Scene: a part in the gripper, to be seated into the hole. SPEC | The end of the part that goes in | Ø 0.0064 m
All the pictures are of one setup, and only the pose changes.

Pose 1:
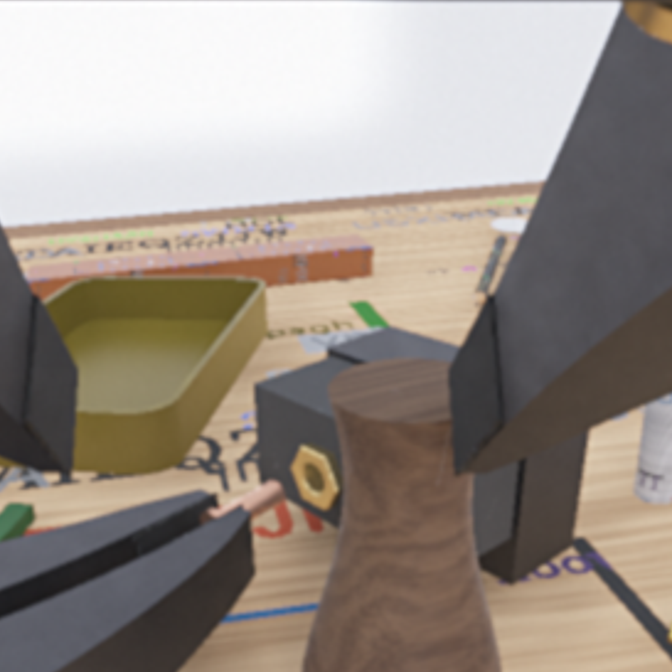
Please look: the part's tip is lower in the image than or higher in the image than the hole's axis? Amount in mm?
1 mm higher

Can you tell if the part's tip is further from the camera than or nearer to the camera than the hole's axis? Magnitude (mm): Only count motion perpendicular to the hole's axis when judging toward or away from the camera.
2 mm further

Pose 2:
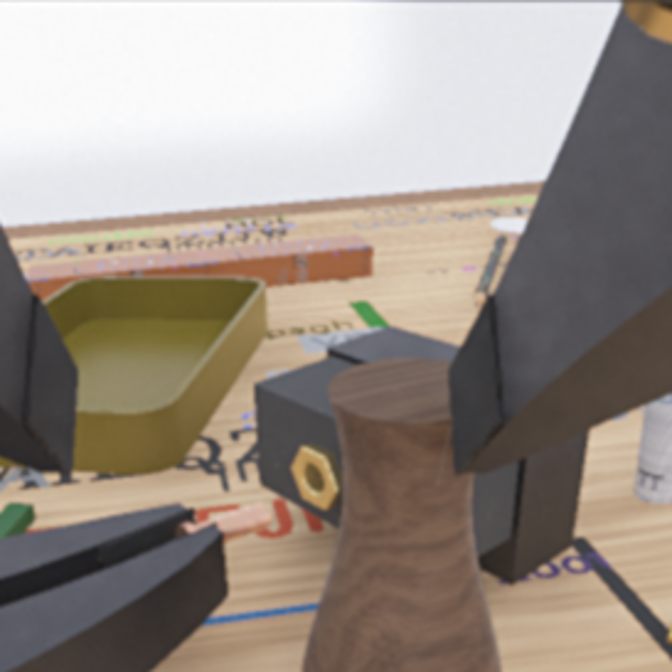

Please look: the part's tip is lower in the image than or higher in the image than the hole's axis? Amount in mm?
3 mm lower

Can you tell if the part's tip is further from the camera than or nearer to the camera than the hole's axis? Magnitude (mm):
4 mm nearer
